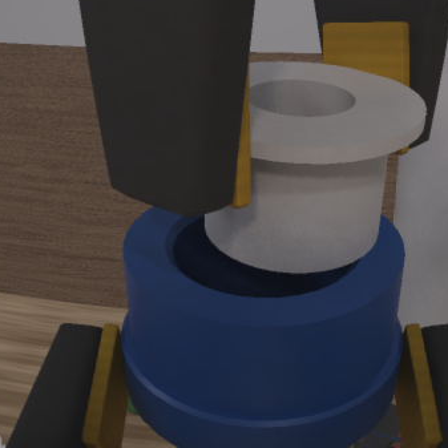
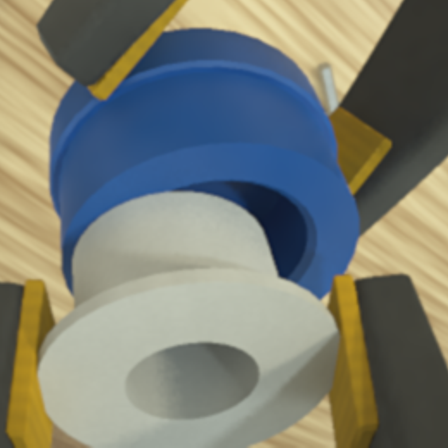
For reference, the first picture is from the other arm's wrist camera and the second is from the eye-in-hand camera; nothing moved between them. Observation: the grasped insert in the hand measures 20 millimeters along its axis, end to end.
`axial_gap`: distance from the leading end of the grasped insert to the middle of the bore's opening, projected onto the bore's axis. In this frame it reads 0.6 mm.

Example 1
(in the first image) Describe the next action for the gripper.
Shift the grasped insert 4 mm left and 4 mm closer to the camera. Then guide it straight in.
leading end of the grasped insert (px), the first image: (291, 224)
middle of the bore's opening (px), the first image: (264, 241)
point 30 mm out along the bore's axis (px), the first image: (268, 34)
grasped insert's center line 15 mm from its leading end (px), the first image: (298, 130)
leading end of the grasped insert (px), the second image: (171, 264)
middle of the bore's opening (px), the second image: (213, 257)
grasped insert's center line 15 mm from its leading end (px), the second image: (186, 350)
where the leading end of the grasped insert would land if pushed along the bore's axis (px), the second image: (170, 261)
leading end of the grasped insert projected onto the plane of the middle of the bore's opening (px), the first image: (291, 227)
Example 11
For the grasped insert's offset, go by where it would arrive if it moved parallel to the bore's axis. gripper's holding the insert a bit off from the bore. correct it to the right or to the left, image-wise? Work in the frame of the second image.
to the right
